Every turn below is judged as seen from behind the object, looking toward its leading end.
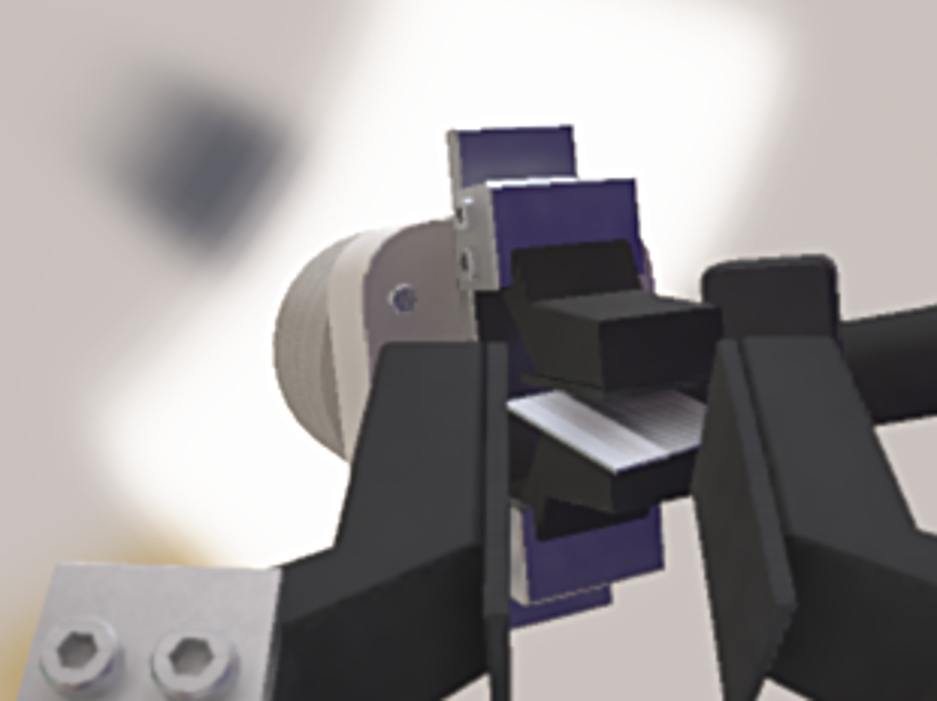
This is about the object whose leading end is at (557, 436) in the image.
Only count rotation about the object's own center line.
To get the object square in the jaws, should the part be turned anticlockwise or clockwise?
Clockwise
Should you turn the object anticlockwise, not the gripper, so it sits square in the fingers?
No
